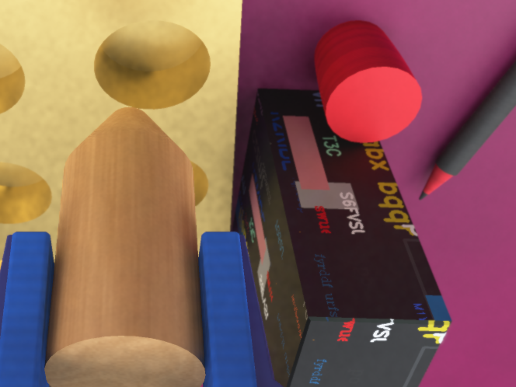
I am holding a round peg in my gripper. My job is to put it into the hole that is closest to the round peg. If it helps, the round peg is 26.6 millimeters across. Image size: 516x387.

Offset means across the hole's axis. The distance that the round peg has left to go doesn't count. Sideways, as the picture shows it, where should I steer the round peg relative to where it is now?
Further right
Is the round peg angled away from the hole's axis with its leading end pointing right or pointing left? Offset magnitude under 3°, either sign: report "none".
none
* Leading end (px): (129, 121)
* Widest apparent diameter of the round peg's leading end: 40 px
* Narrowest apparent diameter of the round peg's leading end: 28 px
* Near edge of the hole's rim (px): (151, 20)
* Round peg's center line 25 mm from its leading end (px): (127, 211)
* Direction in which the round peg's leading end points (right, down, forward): [0.02, -0.73, 0.68]
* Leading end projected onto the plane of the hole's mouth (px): (129, 67)
